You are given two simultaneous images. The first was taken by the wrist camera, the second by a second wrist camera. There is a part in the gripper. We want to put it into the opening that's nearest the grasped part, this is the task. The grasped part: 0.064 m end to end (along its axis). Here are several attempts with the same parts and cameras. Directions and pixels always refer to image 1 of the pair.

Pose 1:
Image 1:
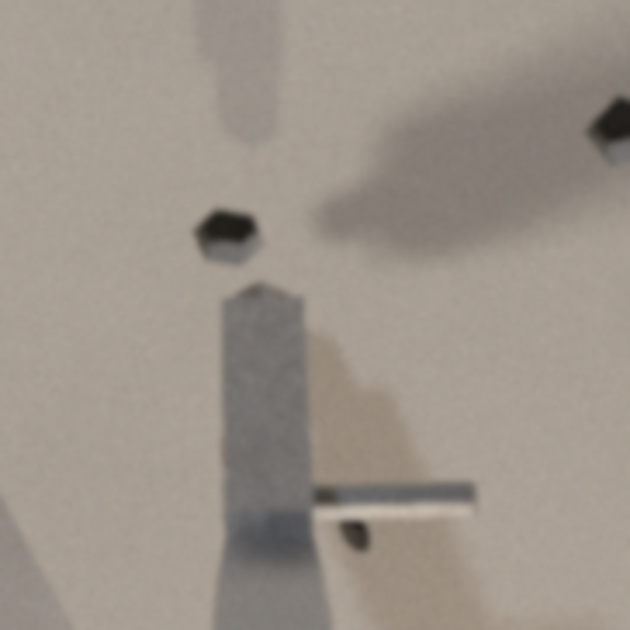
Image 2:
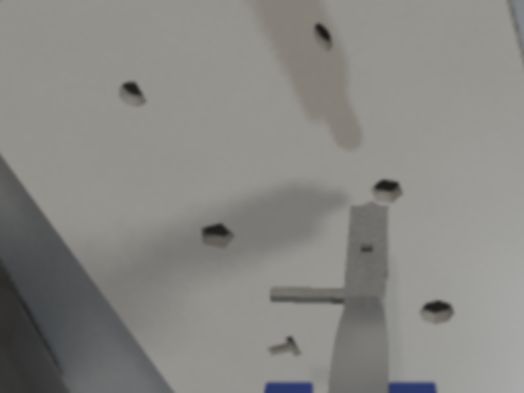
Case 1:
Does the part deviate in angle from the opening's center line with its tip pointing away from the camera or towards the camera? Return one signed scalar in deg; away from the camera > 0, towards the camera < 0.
-4

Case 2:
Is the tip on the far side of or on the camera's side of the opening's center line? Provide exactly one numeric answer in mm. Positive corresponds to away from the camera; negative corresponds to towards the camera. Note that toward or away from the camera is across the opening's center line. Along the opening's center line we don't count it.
0.9

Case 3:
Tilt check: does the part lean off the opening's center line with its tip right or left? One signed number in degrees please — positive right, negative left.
-3

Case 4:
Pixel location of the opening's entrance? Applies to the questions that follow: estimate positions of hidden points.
(228, 237)

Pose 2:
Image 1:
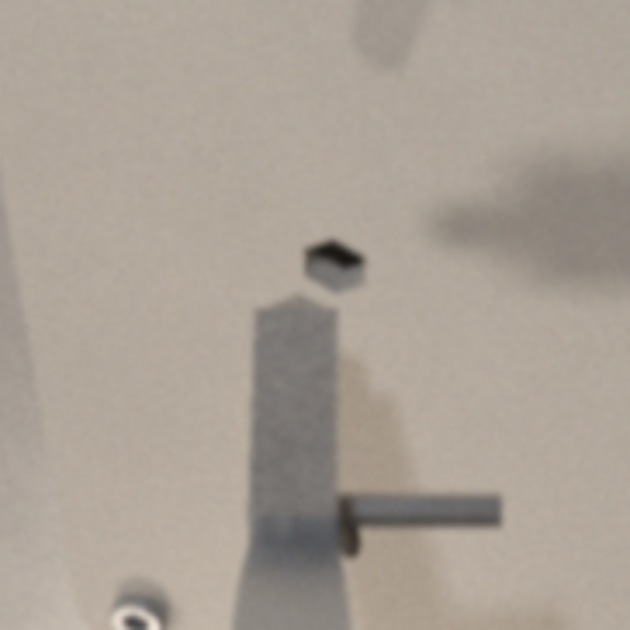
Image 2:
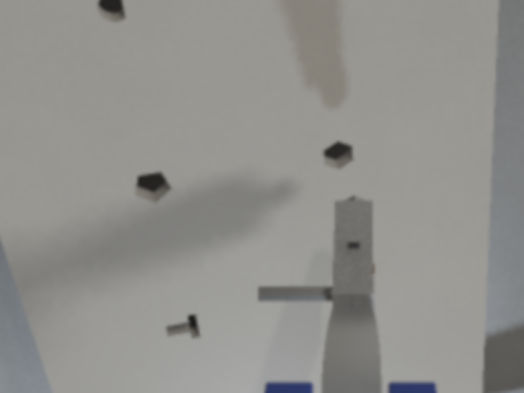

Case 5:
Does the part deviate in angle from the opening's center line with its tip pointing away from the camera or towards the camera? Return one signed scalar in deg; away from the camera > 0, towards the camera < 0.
6

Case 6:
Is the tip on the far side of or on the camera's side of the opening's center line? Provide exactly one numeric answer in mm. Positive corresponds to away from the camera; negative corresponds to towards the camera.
-2.7

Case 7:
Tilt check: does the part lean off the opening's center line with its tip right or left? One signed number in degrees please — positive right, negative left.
-12

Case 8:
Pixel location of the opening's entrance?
(334, 266)
